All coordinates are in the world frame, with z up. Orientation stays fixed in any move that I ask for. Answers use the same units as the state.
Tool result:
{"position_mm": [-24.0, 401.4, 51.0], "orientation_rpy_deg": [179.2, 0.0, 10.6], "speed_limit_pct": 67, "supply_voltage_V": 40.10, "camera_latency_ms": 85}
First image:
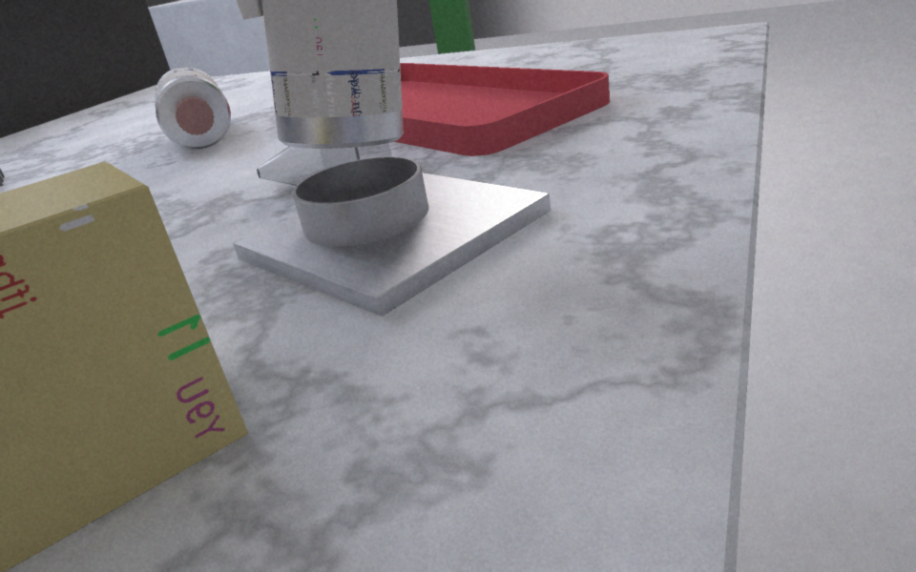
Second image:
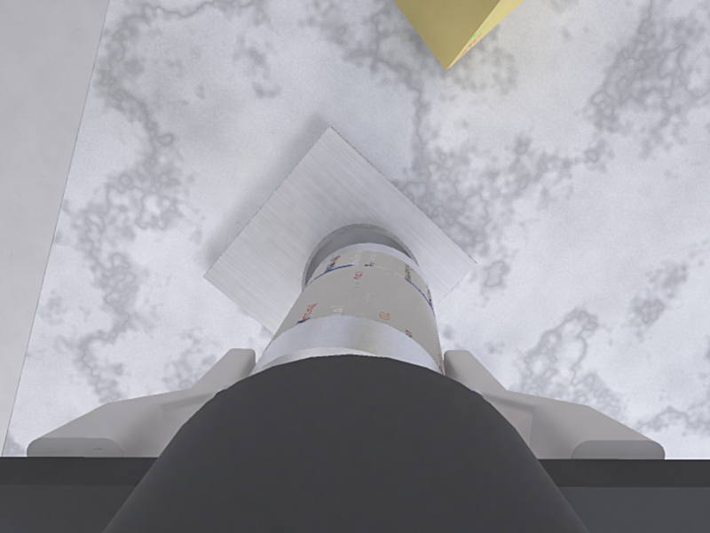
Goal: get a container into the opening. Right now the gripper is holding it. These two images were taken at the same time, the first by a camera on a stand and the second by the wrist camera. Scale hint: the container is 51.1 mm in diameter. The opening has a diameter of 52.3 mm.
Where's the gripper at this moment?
[-24.0, 401.4, 51.0]
